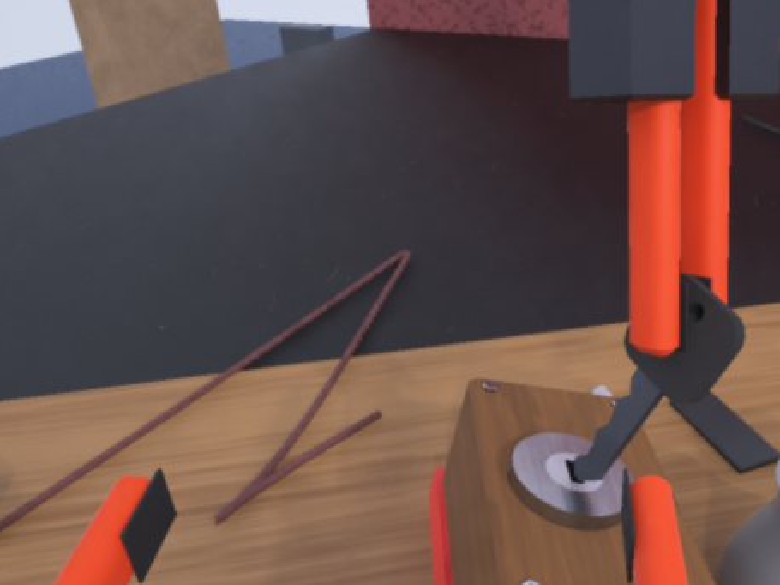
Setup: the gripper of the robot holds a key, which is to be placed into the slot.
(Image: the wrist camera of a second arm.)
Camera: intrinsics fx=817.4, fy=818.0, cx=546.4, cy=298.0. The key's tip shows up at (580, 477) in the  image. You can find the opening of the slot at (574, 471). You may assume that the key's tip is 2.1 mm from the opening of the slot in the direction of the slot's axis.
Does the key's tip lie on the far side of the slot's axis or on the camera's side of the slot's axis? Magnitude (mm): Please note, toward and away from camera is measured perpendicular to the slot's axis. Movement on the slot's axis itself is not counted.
4 mm to the camera's side
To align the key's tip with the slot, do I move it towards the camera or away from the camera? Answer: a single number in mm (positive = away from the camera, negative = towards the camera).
4
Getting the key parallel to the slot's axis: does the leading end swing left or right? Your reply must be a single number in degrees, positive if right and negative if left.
14
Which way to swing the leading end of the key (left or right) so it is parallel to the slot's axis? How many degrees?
14° right
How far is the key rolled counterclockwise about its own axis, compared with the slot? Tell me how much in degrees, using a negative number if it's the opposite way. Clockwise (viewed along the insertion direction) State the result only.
30
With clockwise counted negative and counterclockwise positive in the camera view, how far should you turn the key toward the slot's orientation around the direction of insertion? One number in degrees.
-30°
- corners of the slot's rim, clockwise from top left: (564, 459), (577, 461), (584, 484), (571, 482)
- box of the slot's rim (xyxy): [564, 459, 584, 484]
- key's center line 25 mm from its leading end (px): (641, 394)
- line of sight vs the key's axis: 60°
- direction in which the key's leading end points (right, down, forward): [-0.50, 0.79, 0.37]
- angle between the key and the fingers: 34°
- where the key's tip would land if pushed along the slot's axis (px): (578, 484)
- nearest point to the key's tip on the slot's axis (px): (576, 464)
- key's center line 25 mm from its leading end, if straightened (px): (613, 384)
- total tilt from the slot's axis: 15°
